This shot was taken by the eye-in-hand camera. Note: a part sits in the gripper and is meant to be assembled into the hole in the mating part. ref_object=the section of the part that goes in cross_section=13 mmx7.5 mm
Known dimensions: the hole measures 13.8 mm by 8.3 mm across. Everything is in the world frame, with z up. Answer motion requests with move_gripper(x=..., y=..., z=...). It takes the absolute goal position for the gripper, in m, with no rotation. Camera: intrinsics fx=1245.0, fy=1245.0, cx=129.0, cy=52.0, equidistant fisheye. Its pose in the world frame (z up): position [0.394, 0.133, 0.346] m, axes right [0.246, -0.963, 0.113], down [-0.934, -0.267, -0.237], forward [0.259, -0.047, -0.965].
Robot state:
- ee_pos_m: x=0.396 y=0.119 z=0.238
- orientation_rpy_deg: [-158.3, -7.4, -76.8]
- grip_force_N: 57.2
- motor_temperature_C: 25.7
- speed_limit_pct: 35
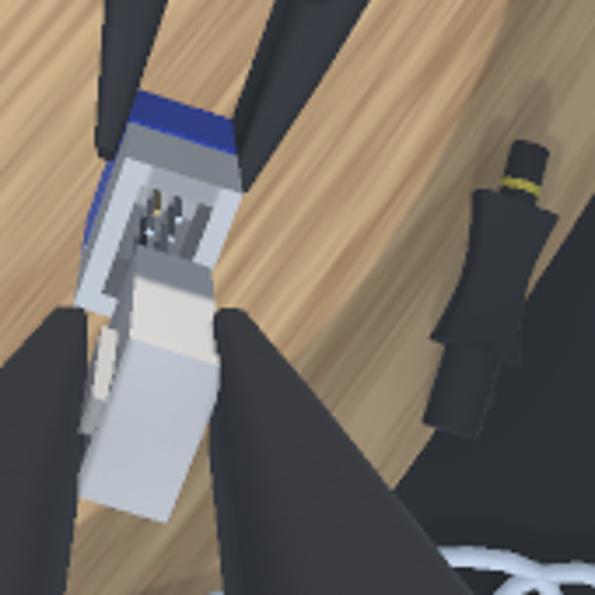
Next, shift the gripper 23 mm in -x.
move_gripper(x=0.373, y=0.119, z=0.238)
